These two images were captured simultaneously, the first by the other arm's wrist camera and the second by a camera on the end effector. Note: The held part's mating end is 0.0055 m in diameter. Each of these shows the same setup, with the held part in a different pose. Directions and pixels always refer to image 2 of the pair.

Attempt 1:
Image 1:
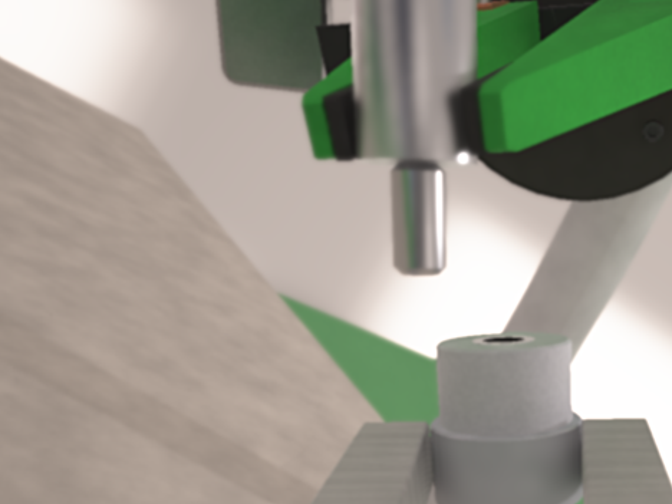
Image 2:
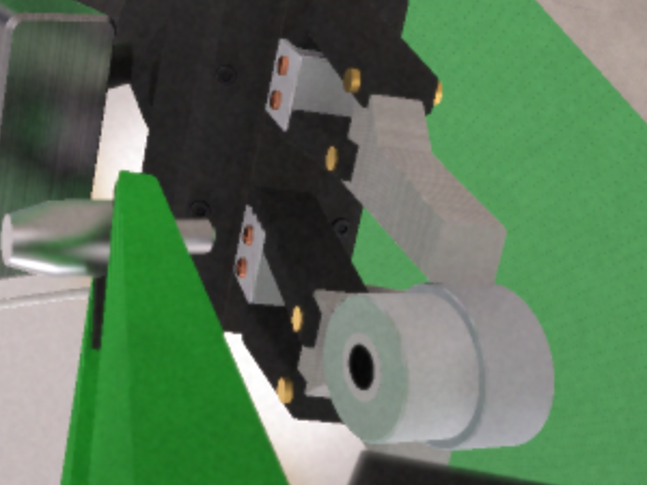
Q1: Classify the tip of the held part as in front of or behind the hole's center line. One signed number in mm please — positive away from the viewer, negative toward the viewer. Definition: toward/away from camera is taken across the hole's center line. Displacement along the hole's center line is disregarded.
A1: 23.9

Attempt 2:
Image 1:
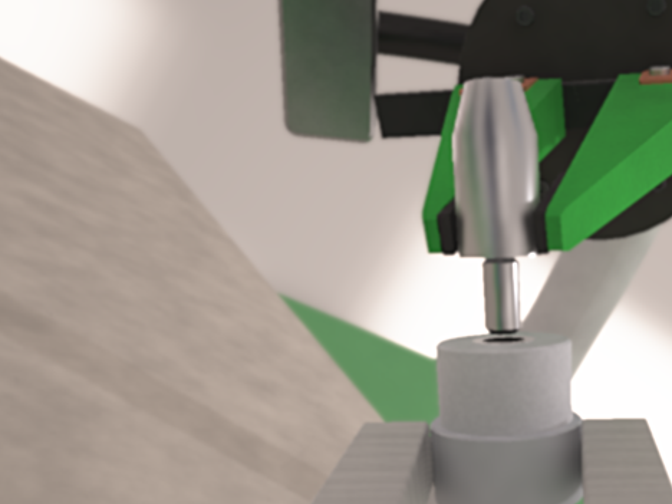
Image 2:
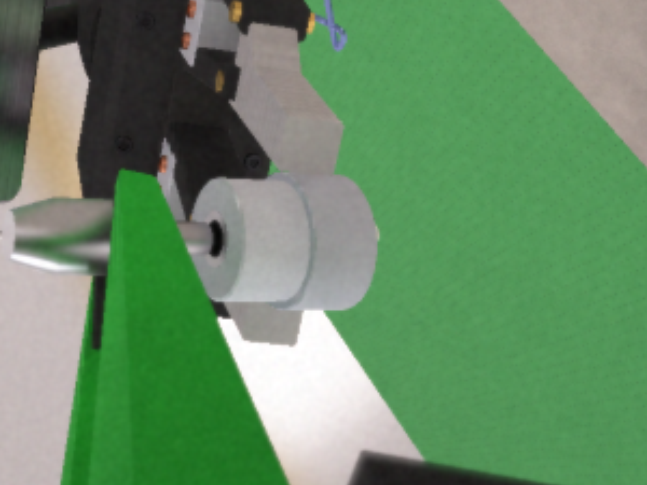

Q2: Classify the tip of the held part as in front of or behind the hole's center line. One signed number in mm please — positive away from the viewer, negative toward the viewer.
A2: 0.0

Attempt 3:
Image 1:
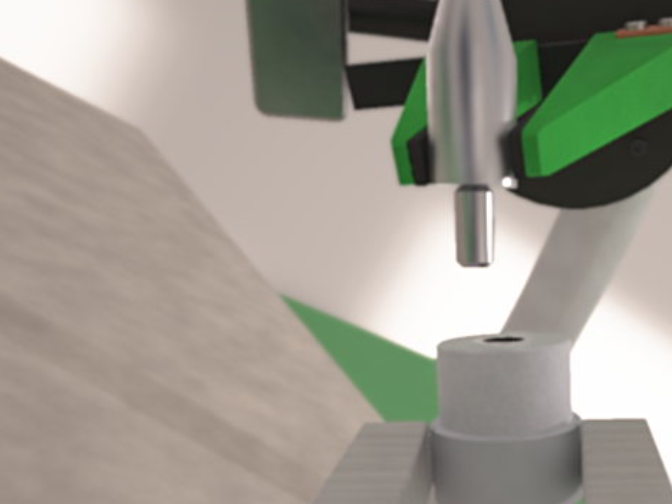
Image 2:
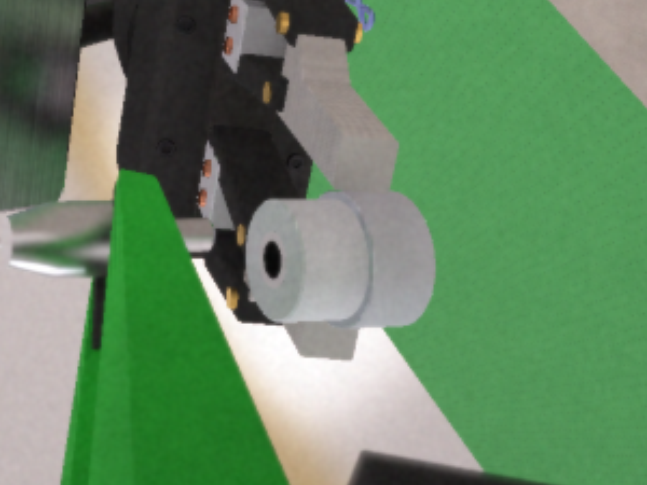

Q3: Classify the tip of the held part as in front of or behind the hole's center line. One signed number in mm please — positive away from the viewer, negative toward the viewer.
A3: 1.1

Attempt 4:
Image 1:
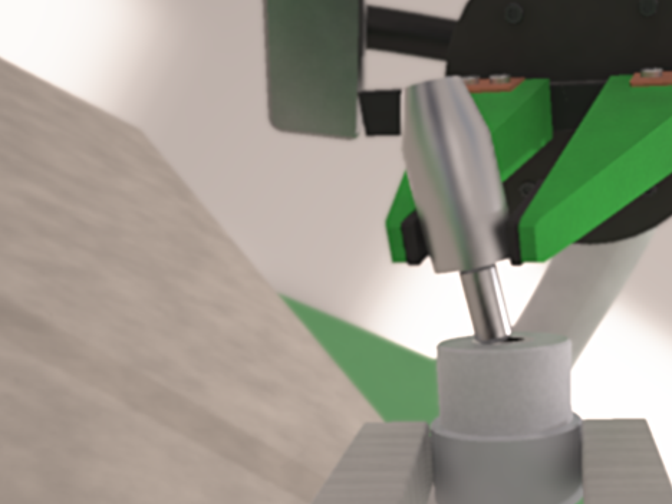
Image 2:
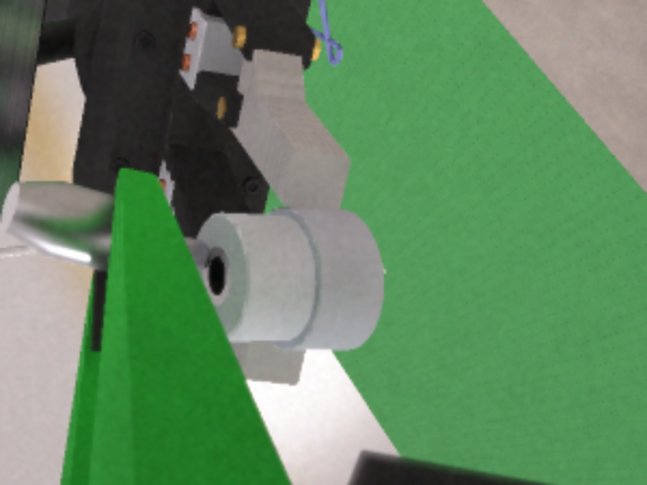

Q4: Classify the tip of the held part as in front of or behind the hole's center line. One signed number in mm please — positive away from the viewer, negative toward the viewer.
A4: 3.4

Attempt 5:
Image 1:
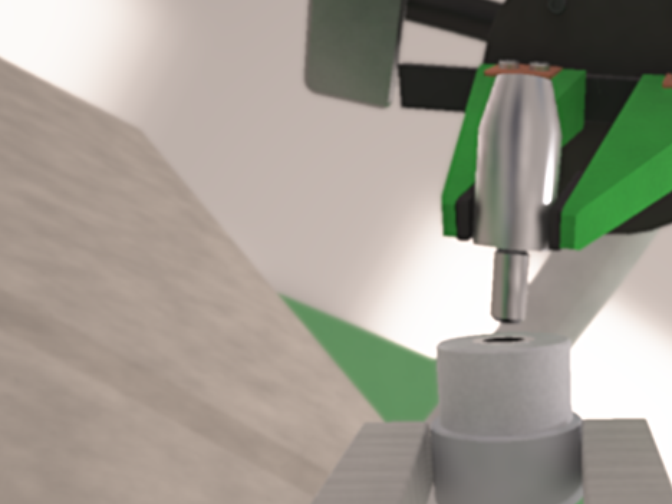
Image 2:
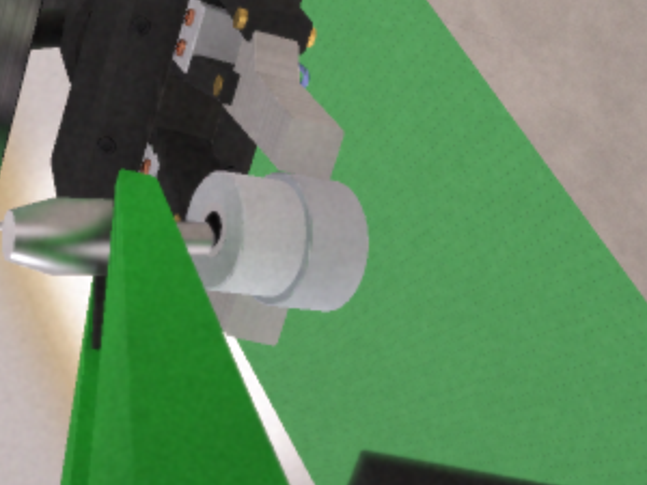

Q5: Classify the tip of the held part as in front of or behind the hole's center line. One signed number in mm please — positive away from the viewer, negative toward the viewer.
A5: -3.2
